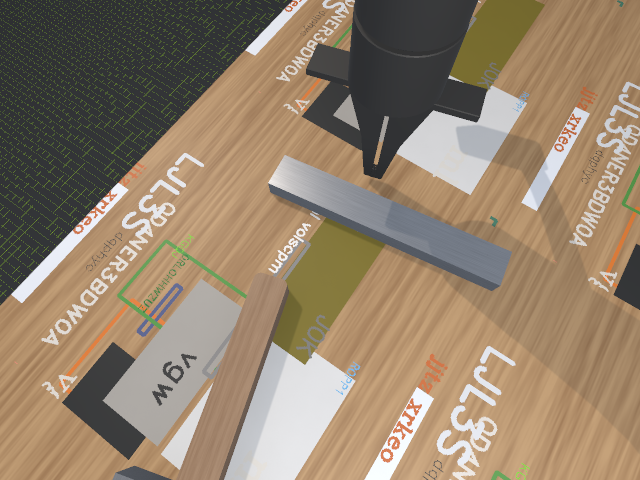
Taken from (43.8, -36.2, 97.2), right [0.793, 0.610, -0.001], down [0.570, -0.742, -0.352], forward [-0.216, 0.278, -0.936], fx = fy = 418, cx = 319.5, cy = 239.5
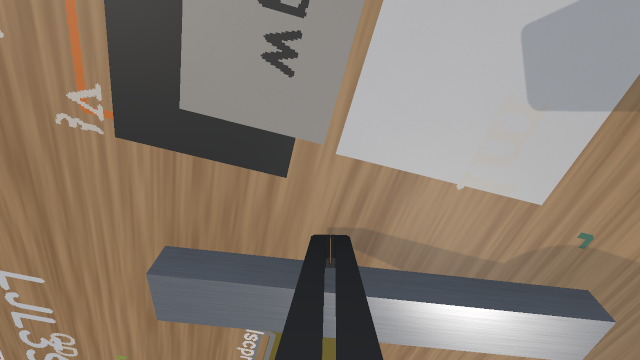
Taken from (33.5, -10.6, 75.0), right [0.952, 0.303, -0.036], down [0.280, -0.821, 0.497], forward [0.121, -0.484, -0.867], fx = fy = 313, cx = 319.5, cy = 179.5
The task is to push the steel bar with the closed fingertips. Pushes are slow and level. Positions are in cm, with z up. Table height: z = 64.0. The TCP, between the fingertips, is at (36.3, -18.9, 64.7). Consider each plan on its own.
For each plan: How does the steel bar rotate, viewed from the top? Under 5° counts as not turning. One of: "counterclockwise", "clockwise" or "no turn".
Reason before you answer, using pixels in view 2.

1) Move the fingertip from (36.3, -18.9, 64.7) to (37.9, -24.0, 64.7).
Center of mass: (375, 305)
Path: (330, 238) to (329, 321)
Looking along the push, its line passes 2.2 cm right of the center of mass.
Pushing on the right turns it counterclockwise.
Answer: counterclockwise

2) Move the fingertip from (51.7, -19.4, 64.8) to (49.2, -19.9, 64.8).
Center of mass: (375, 305)
Path: (627, 329) to (575, 324)
The line of the push goes through the center of mass.
That leaves almost no lever to turn it.
Answer: no turn

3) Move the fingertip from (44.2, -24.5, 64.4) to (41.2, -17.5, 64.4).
Center of mass: (375, 305)
Path: (436, 346) to (450, 239)
Looking along the push, its line passes 3.3 cm right of the center of mass.
Pushing on the right turns it counterclockwise.
Answer: counterclockwise
